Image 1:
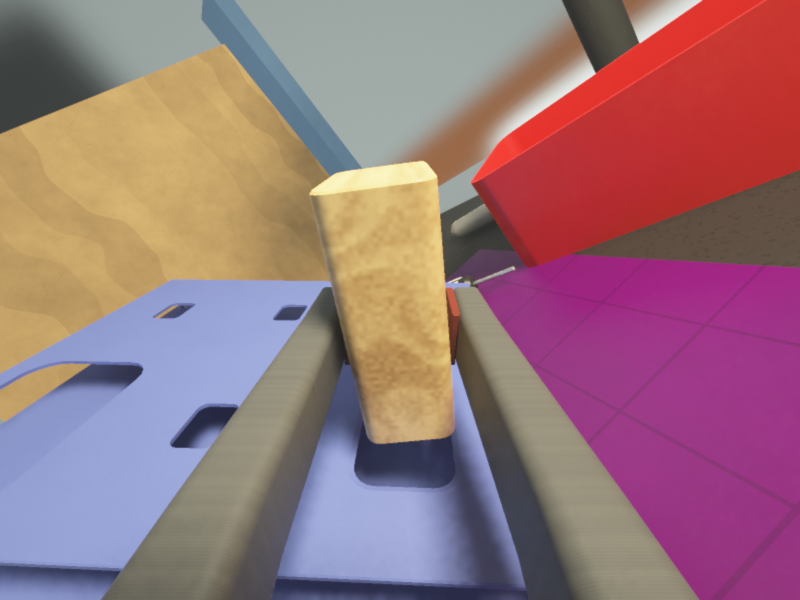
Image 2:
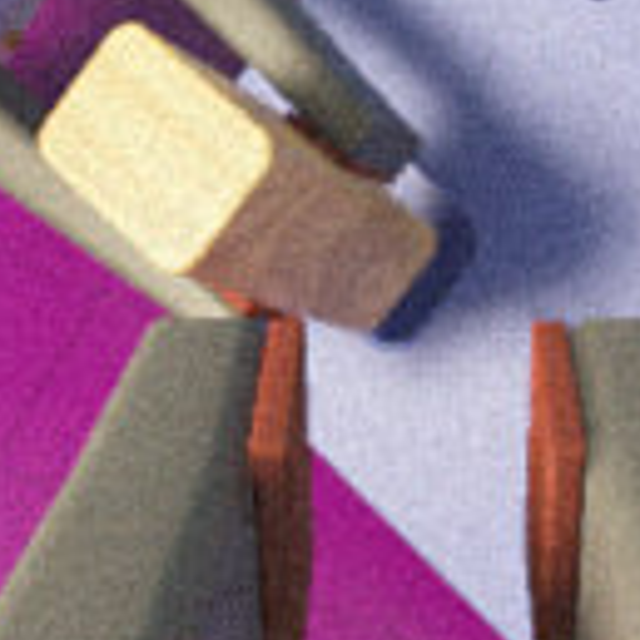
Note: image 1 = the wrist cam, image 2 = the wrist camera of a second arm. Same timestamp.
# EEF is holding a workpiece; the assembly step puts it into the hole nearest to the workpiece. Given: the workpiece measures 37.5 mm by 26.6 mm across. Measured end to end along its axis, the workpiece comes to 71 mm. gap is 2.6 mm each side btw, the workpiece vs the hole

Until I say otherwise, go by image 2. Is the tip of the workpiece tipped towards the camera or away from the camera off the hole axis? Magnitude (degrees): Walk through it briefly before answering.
If it were straight, the workpiece would be seen about 28° from end-on
It's seen about 27° from end-on
Its rear end leans 28 - 27 = 1° towards the camera, so its tip points away from the camera
=> Away, 1°
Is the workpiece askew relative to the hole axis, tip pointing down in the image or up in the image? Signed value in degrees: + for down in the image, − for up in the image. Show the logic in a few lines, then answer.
Tip at (338, 234)
50 mm back along its center line: (215, 176)
If it were straight, that would be at (203, 212)
The difference has a component of 37.7 px up in the image
At about 5.94 px/mm, that's 37.7 / 5.94 = 6.3 mm
Its rear end leans asin(6.3 / 50) = 7° that way, so its tip points down in the image
=> 7
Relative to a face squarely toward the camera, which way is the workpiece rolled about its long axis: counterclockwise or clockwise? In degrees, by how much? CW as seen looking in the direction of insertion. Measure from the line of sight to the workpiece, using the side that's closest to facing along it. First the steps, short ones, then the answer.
Across its tip, its midline runs from (299, 285) to (378, 183)
Square to the camera, that would run from (311, 293) to (366, 176)
So it's rolled about 14° clockwise
=> Clockwise, 14°
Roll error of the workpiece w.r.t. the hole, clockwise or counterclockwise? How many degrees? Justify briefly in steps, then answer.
Across its tip, its midline runs from (299, 285) to (378, 183)
Matched to the hole, that would run from (297, 283) to (379, 185)
So it's rolled about 2° counterclockwise
=> Counterclockwise, 2°
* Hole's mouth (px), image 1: (405, 430)
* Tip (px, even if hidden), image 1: (409, 396)
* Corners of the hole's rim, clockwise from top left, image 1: (368, 389), (446, 391), (458, 487), (349, 483)
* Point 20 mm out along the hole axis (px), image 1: (405, 383)
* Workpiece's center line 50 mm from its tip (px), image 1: (388, 255)
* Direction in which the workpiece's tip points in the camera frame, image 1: [0.13, 0.89, 0.45]
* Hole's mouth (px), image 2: (370, 231)
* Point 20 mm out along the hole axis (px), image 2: (324, 224)
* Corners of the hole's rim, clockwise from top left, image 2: (345, 106), (490, 237), (395, 358), (257, 226)
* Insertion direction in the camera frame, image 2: [0.41, -0.01, 0.91]
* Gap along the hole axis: 14.0 mm
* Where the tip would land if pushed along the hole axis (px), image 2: (369, 240)
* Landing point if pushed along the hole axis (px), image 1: (409, 427)
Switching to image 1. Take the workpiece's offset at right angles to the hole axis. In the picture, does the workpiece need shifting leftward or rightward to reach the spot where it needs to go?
It needs shifting leftward.
